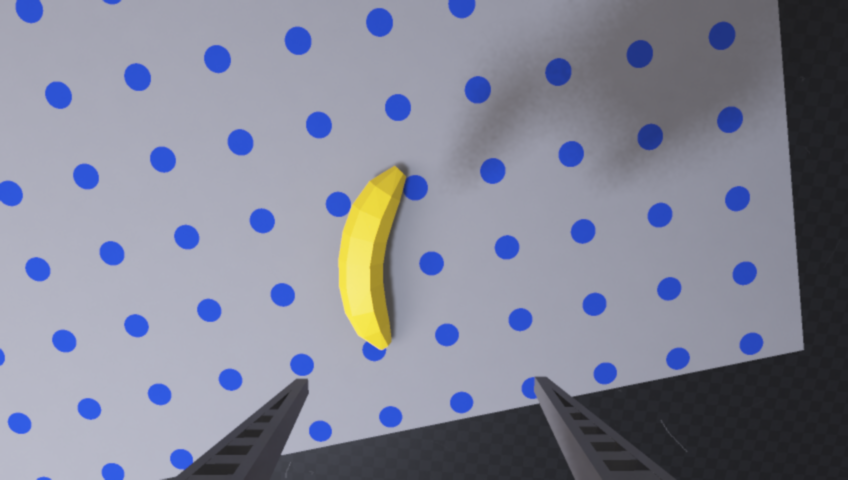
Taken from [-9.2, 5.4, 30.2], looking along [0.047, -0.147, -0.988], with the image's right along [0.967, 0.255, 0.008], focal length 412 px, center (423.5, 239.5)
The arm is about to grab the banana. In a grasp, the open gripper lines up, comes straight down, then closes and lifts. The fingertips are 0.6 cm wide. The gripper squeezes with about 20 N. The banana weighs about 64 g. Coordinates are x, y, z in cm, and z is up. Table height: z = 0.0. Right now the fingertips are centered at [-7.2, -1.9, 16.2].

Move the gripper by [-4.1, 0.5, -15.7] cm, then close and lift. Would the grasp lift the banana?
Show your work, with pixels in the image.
Open fingertips: [312, 259] and [424, 258]
Their height above the table: 0.6 cm
Way in: clear.
The fingers overlap it by 2.2 cm from their tips.
Width at the pads: 3.2 cm
Once gripped, the pads press on it about 5° from head-on.
Weight: about 64 g
Center of mass: [368, 261], 0.5 cm horizontally from the middle of where it's gripped
The pads can hold that.
Answer: Yes.

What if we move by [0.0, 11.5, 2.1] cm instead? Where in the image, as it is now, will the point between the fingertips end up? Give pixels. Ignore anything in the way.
[529, 42]

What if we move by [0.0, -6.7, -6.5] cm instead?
[389, 437]

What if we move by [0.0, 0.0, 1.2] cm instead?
[421, 402]

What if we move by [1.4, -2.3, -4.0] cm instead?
[436, 393]
